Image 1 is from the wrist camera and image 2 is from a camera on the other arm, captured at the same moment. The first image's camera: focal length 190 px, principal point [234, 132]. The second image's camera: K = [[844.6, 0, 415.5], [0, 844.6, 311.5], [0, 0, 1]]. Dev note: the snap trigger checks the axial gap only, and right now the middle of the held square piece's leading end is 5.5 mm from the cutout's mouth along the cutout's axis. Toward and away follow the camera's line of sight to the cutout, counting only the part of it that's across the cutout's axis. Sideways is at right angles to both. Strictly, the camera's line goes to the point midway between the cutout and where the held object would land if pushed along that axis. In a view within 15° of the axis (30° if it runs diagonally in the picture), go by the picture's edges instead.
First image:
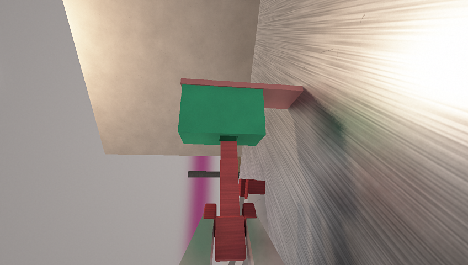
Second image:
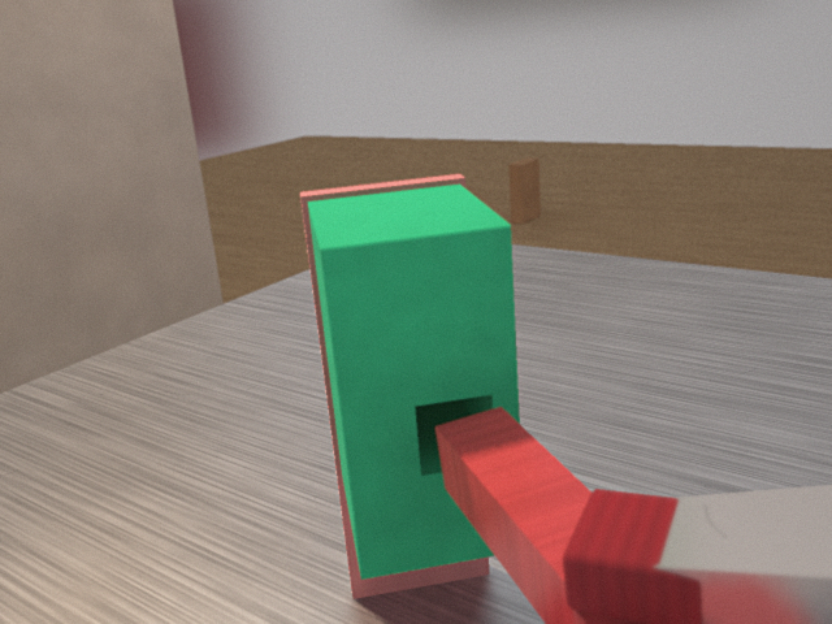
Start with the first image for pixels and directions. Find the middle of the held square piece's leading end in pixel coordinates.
[228, 143]

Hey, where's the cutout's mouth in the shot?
[228, 138]

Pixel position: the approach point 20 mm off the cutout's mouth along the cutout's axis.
[228, 161]

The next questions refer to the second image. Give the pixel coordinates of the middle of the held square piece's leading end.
[472, 446]

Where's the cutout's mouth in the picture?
[456, 435]

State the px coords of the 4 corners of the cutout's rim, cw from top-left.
[414, 406], [492, 394], [496, 463], [421, 476]

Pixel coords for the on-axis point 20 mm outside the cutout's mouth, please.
[480, 486]

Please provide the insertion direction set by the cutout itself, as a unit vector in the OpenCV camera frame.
[-0.17, -0.32, 0.93]

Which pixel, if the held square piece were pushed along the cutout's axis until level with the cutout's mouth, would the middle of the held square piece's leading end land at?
[465, 433]

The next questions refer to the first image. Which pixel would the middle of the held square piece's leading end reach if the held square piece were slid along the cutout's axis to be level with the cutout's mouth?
[228, 137]

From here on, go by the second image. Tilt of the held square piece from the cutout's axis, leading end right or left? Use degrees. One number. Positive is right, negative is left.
-9

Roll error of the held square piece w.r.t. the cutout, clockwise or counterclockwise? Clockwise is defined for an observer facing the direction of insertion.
counterclockwise

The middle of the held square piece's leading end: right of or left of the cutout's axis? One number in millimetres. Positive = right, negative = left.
1.8

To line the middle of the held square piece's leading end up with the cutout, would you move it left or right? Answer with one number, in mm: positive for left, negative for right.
1.8
